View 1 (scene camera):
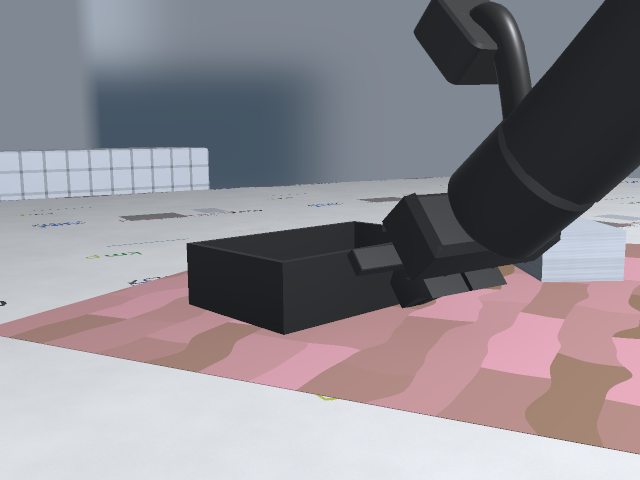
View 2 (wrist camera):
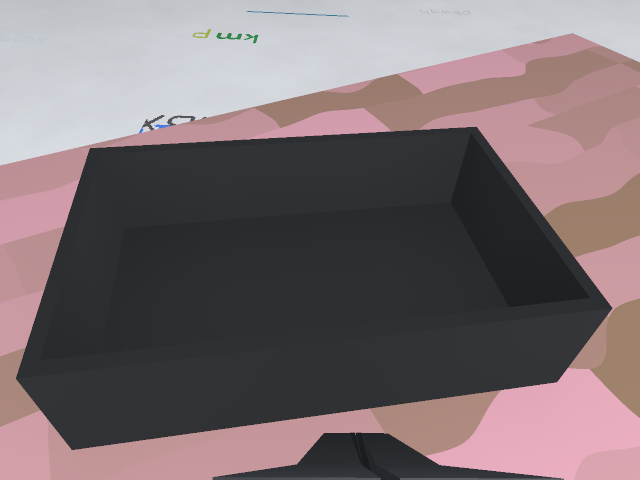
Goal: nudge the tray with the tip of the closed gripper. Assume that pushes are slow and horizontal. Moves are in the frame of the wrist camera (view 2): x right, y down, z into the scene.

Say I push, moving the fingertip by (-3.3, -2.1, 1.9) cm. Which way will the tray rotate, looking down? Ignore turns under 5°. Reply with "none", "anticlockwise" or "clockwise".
clockwise
